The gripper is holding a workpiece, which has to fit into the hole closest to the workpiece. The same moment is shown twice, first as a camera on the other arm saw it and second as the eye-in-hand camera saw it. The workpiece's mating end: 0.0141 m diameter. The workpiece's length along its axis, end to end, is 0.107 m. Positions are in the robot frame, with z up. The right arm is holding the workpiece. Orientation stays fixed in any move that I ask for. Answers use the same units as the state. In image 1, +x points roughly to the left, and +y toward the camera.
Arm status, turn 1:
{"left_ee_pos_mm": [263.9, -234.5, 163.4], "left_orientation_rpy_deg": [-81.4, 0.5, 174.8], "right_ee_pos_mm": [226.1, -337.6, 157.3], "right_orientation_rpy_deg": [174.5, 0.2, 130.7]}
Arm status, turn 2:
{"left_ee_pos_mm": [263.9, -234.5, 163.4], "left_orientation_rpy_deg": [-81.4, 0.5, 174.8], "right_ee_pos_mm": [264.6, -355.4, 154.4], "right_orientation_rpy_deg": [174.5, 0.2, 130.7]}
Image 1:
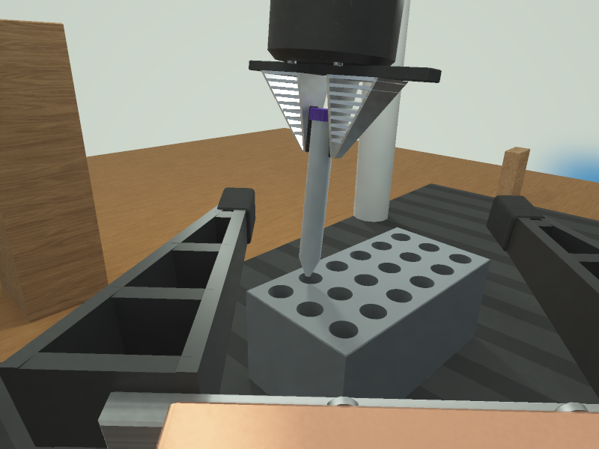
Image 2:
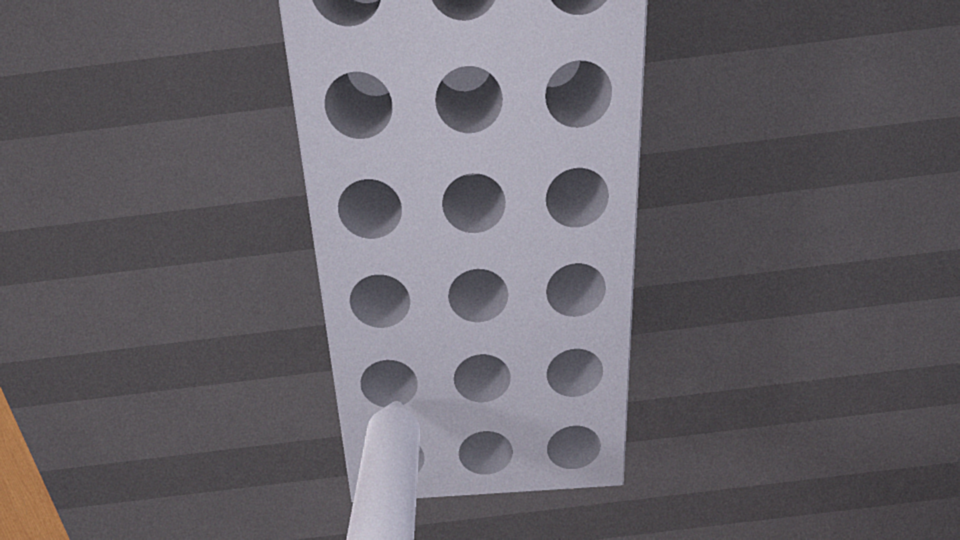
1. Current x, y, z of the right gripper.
[264.6, -355.4, 154.4]
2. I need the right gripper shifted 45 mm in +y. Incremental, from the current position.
[0.0, 45.0, 0.0]
